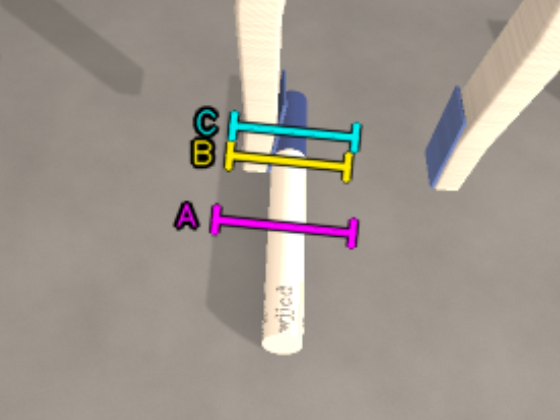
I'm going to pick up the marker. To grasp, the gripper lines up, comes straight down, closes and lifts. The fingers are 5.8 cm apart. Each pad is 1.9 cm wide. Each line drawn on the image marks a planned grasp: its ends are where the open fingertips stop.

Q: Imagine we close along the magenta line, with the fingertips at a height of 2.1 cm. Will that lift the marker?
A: No.
